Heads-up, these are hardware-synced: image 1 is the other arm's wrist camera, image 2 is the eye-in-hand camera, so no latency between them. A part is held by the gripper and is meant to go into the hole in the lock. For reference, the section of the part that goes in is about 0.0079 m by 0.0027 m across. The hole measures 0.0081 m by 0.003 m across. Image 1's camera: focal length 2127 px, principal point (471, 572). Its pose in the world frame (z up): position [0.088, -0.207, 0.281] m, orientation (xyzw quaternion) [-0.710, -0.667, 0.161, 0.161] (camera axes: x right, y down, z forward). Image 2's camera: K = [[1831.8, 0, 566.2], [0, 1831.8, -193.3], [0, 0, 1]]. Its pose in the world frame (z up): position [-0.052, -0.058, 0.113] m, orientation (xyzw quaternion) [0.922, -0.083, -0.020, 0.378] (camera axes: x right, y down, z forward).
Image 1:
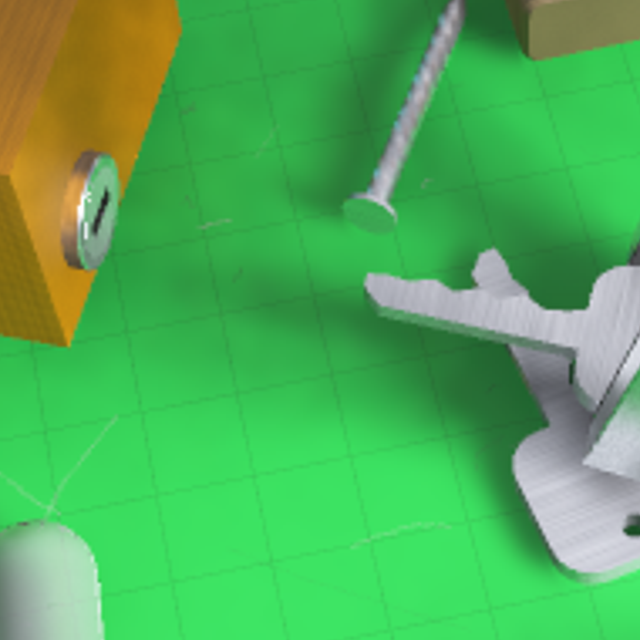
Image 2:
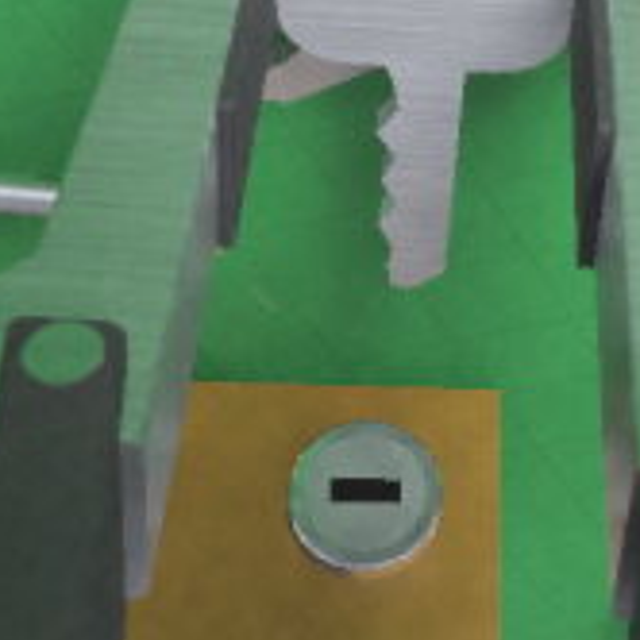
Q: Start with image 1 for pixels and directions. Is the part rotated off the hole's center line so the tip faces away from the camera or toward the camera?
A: toward

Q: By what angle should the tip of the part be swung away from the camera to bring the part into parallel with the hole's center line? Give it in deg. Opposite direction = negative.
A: +4

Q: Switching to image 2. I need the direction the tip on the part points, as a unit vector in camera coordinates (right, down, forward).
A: [-0.10, 0.76, 0.64]

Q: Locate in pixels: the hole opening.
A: (365, 491)

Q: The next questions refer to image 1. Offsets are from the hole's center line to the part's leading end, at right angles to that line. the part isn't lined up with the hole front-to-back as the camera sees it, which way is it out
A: back, away from the camera

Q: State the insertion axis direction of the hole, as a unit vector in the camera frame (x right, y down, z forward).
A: [-0.98, -0.19, 0.11]

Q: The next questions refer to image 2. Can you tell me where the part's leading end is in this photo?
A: (403, 275)

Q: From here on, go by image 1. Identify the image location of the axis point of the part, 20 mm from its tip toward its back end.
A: (495, 313)

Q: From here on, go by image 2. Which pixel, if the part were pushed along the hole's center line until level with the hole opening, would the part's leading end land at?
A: (387, 466)

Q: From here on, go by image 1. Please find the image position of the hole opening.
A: (100, 212)

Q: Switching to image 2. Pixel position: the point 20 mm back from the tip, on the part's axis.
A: (413, 147)

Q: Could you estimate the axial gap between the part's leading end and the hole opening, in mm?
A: 41.8

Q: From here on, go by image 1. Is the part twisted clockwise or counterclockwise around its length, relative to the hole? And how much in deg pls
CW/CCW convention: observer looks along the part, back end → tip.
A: 2 deg clockwise

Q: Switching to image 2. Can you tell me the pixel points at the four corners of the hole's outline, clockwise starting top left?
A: (330, 477), (401, 479), (400, 504), (329, 502)

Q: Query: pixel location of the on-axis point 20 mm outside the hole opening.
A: (371, 407)

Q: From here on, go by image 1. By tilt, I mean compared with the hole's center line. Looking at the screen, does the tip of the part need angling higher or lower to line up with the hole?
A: Lower

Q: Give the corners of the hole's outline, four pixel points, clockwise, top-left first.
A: (106, 185), (109, 196), (94, 240), (90, 228)

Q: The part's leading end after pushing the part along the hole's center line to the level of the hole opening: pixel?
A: (99, 237)

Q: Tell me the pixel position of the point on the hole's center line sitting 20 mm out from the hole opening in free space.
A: (227, 235)

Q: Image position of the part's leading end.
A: (365, 284)

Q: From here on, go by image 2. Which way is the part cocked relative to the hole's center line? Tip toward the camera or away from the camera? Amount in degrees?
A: 4 deg toward

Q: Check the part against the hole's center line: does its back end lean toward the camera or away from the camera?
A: away

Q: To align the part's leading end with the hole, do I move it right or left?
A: left

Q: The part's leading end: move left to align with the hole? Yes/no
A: yes
